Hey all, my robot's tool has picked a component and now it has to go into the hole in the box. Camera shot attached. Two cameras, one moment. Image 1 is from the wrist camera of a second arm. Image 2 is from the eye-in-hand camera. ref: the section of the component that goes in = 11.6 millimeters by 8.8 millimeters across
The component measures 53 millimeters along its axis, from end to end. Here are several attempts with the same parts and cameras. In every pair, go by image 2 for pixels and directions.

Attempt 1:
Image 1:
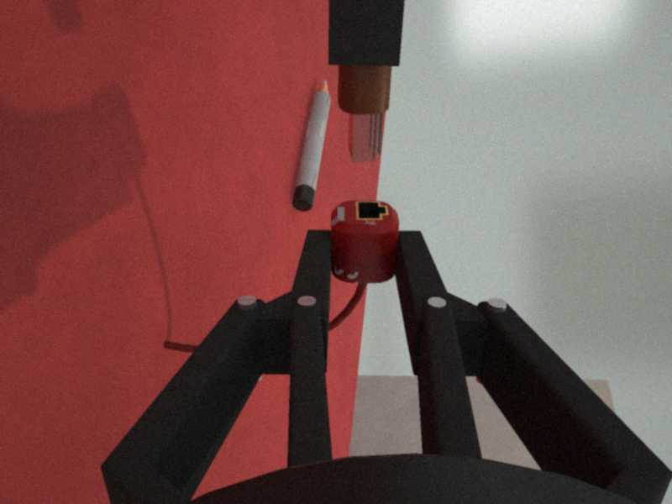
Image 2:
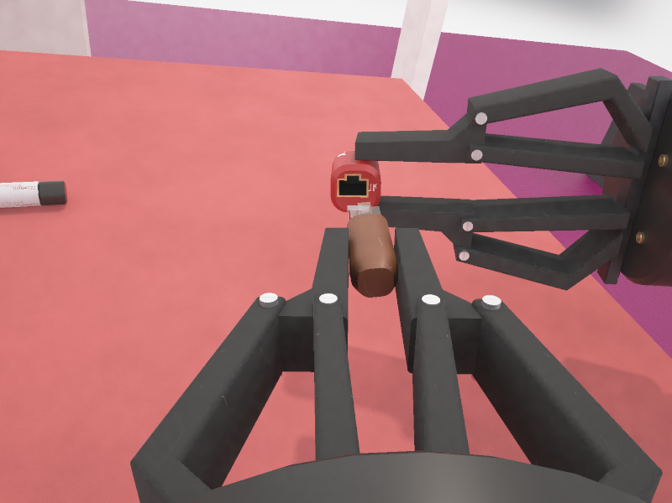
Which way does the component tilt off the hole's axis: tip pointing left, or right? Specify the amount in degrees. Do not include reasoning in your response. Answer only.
2 degrees left

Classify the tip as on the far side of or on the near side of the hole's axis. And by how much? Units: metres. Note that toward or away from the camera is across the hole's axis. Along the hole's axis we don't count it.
0.004 m to the far side

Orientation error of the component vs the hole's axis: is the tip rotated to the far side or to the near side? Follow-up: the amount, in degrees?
0 degrees
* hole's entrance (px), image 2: (352, 188)
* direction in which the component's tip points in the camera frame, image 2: [-0.01, -0.45, 0.89]

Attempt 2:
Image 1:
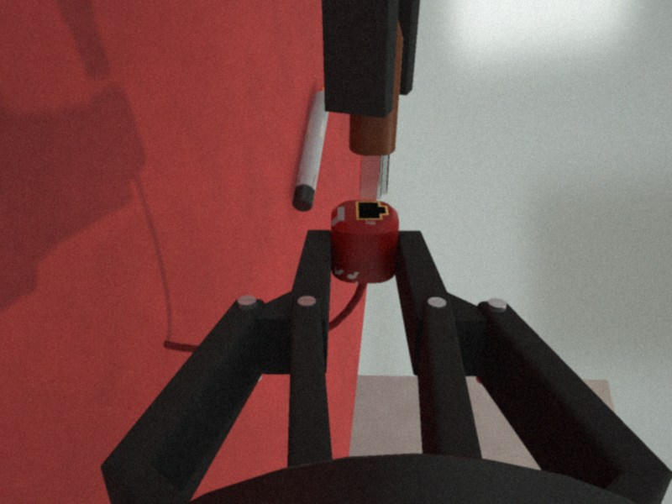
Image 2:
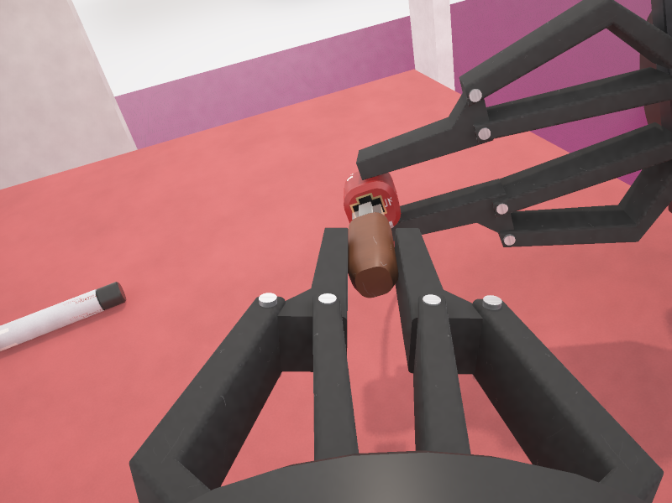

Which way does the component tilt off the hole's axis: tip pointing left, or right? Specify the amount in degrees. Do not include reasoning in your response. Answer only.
0 degrees

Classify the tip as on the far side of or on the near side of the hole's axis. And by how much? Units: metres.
0.000 m

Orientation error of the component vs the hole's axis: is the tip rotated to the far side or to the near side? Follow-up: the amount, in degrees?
0 degrees
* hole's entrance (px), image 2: (368, 209)
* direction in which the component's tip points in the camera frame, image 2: [0.03, -0.45, 0.89]

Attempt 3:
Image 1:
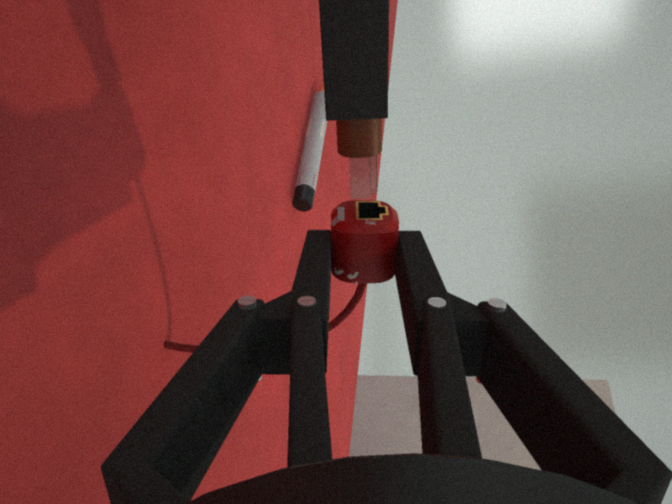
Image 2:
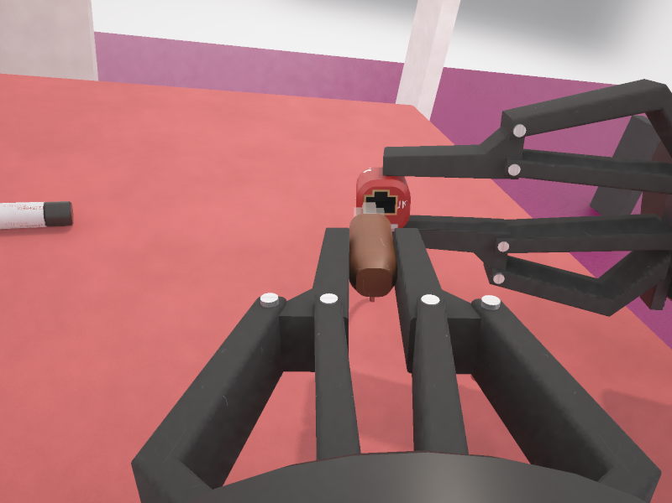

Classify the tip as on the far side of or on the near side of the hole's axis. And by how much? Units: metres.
0.002 m to the far side

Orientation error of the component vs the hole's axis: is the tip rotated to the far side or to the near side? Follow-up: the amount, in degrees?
3 degrees to the near side
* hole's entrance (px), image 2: (380, 205)
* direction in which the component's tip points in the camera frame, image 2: [0.03, -0.45, 0.89]

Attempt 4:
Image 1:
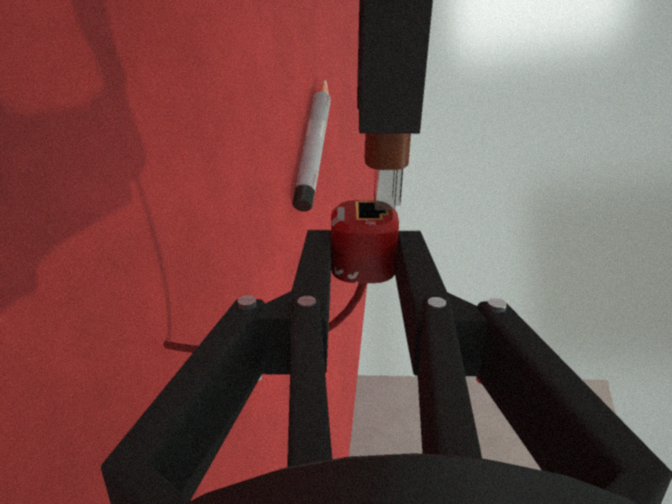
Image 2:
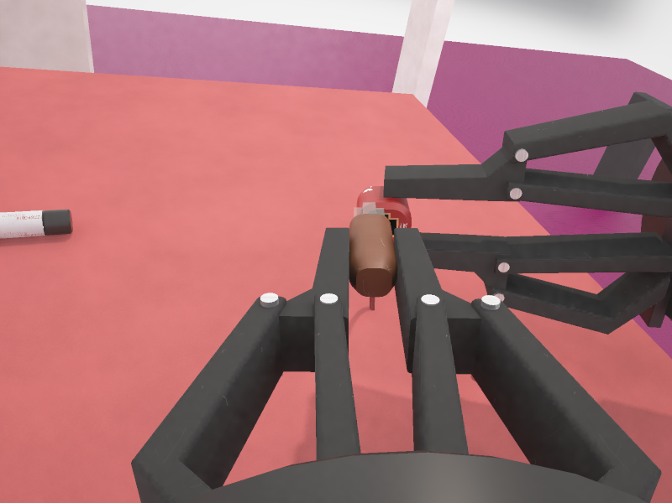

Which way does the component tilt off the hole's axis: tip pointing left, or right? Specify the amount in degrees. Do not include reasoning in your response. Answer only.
0 degrees

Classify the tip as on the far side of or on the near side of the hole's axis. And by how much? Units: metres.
0.006 m to the near side

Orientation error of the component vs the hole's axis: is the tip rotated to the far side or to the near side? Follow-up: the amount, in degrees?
0 degrees
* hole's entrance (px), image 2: (381, 227)
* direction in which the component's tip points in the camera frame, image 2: [0.03, -0.45, 0.89]

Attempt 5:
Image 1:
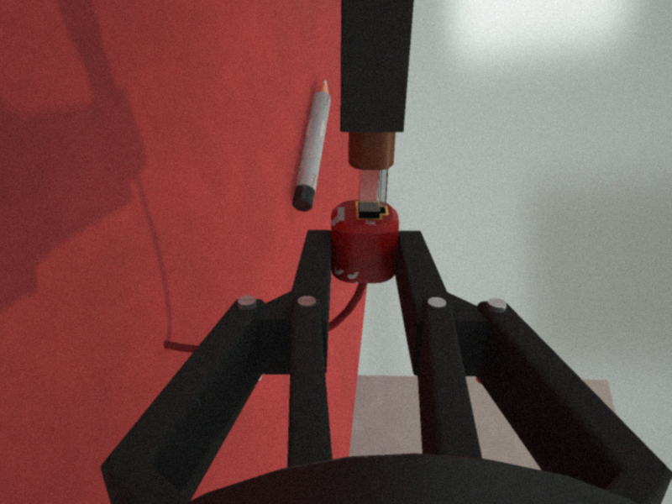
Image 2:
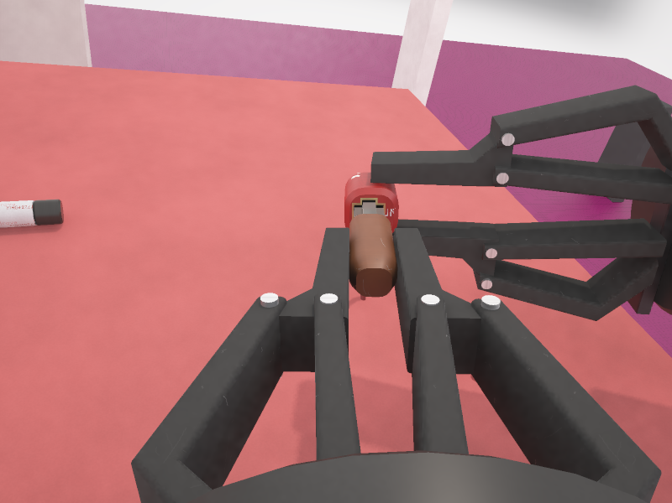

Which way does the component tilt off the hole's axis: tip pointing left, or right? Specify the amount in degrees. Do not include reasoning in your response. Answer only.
0 degrees

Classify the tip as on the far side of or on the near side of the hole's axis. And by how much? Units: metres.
0.000 m

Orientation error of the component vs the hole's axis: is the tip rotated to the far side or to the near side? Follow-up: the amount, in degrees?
0 degrees
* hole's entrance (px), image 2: (368, 212)
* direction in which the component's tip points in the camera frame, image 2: [0.03, -0.45, 0.89]
